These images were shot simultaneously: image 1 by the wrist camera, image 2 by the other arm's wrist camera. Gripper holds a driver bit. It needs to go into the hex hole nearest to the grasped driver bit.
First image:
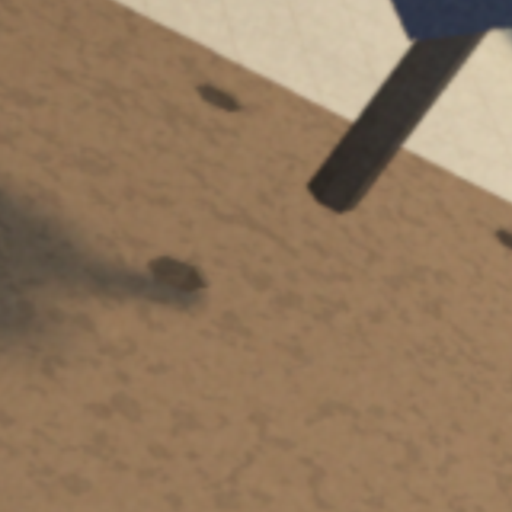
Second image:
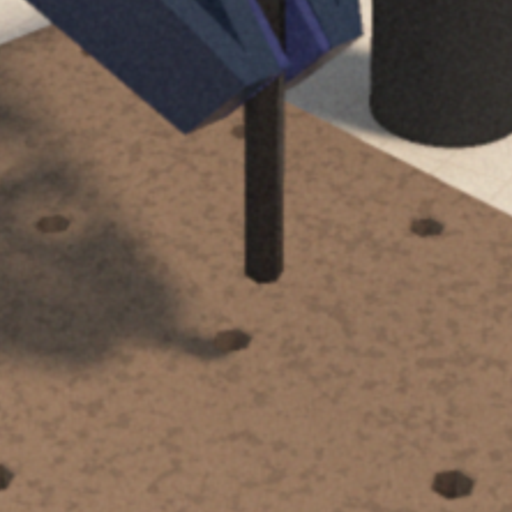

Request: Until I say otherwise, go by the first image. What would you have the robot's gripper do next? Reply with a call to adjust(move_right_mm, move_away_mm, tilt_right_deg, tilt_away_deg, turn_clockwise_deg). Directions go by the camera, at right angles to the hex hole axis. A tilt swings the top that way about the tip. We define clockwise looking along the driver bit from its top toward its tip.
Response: adjust(-5.0, -1.1, 0, -2, -2)
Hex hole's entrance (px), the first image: (178, 271)
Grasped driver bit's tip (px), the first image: (328, 199)
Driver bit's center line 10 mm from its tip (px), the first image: (407, 94)
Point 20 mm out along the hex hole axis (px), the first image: (334, 59)
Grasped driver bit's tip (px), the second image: (264, 275)
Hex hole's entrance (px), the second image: (231, 338)
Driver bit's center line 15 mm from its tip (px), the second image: (264, 133)
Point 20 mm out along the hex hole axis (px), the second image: (223, 163)
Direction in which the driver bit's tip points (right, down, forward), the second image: [-0.02, 0.81, 0.58]
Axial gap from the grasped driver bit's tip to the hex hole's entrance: 10.2 mm
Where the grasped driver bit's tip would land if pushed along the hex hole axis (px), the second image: (266, 361)
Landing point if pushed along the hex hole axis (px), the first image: (251, 301)
